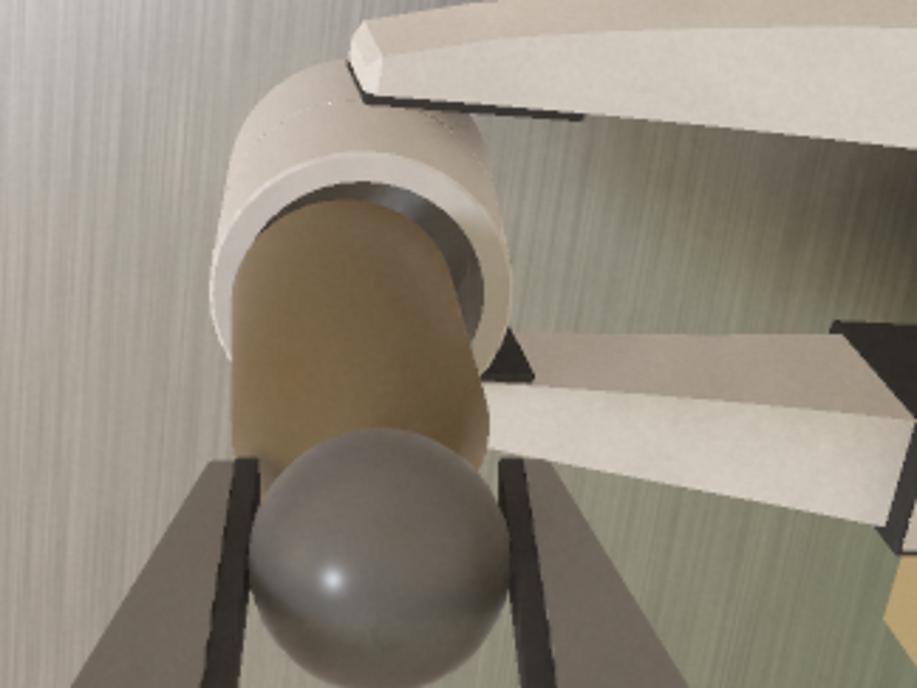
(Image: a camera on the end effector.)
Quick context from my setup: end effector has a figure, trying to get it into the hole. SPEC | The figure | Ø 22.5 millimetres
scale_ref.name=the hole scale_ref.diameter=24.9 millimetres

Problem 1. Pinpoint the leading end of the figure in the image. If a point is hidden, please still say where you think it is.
(342, 302)

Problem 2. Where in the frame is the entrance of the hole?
(361, 296)

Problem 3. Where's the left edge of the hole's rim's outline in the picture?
(239, 297)

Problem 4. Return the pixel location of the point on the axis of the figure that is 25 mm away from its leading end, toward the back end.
(359, 417)

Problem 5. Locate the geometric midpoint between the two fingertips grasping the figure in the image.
(379, 477)

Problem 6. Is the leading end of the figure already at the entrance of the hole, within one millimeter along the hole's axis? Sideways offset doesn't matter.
yes

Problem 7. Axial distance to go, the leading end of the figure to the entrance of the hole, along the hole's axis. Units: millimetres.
1 mm

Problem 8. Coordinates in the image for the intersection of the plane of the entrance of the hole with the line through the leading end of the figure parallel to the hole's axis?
(342, 298)

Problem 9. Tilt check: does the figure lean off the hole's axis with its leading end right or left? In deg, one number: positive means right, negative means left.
-4

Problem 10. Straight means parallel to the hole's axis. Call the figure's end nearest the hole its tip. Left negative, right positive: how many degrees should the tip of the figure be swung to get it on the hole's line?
4°
